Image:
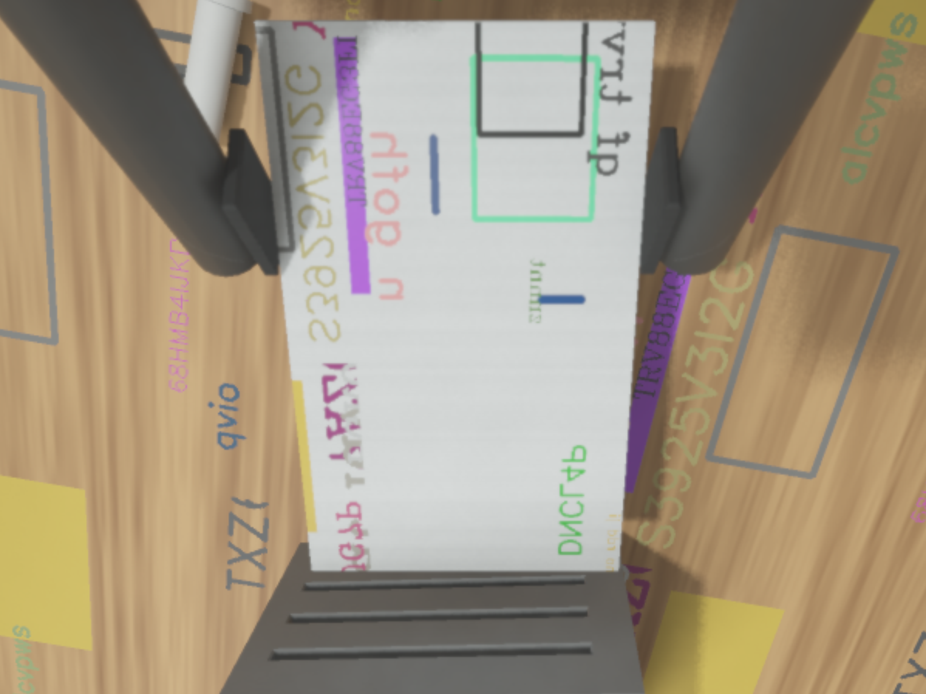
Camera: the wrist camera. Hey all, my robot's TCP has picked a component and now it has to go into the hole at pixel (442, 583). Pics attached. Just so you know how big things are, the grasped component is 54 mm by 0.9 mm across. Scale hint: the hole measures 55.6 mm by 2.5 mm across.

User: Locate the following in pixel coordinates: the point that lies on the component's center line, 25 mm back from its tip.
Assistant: [462, 438]

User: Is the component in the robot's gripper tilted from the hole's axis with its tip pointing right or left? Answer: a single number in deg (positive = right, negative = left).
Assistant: -3

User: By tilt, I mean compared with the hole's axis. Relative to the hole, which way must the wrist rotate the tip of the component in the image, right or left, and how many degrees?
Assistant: Right, 3 degrees

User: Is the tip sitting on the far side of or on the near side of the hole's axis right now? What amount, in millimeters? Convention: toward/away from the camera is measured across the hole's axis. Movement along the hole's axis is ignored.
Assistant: 14 mm to the near side

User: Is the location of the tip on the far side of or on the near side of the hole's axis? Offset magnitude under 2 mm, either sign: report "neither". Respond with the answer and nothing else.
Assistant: Near side

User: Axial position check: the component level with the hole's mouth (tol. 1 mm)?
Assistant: No

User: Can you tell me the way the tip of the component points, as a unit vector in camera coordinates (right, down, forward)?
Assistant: [0.00, 0.92, 0.38]

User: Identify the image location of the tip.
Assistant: [465, 570]

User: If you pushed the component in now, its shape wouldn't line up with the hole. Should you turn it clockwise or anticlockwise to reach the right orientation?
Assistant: Turn it clockwise.

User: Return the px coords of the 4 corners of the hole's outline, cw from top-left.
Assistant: [306, 583], [583, 576], [584, 583], [302, 590]

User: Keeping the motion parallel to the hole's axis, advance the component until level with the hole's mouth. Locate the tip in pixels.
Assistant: [469, 621]

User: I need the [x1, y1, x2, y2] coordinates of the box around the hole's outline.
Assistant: [302, 576, 584, 590]

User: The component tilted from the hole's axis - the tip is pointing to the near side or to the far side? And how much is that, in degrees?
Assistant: 1° to the near side

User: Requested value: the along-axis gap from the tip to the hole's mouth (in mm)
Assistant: 11
